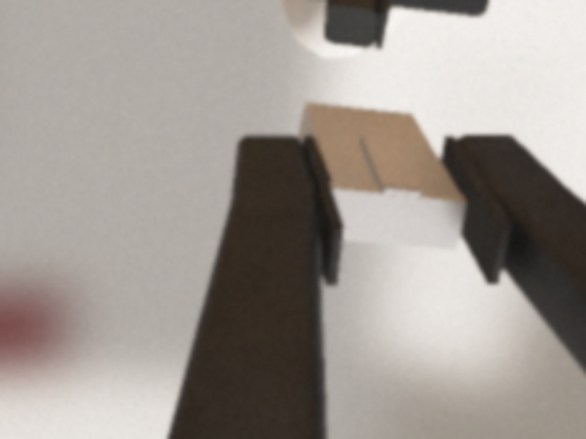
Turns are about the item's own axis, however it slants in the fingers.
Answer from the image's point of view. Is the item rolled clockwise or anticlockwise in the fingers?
clockwise

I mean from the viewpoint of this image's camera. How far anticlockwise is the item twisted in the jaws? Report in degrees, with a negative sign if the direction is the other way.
-7

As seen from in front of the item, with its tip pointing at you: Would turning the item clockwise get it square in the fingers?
yes

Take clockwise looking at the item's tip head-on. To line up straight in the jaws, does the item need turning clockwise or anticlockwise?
clockwise
